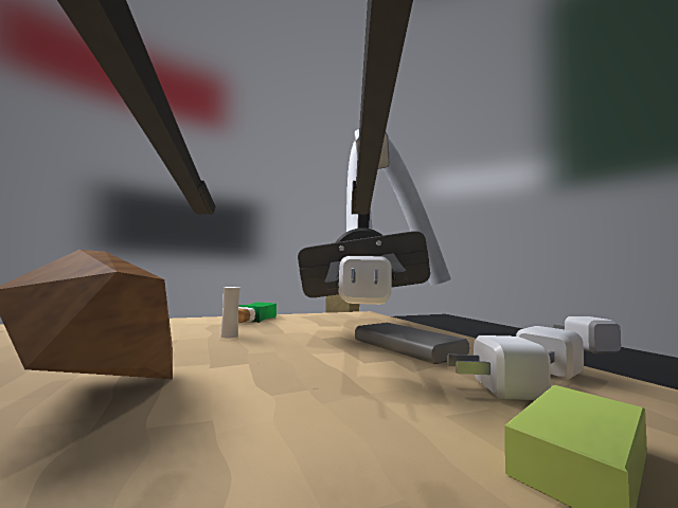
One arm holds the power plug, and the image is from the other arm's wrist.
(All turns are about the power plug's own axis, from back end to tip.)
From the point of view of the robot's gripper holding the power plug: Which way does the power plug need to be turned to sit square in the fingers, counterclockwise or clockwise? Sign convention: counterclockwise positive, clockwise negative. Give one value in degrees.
-10
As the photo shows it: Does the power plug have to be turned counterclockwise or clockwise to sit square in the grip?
Counterclockwise
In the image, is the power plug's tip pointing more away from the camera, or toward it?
Toward
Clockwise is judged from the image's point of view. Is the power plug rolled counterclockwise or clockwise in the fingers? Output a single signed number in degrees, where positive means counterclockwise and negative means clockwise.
-10
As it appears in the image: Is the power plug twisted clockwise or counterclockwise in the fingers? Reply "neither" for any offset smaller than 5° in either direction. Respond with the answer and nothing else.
Clockwise
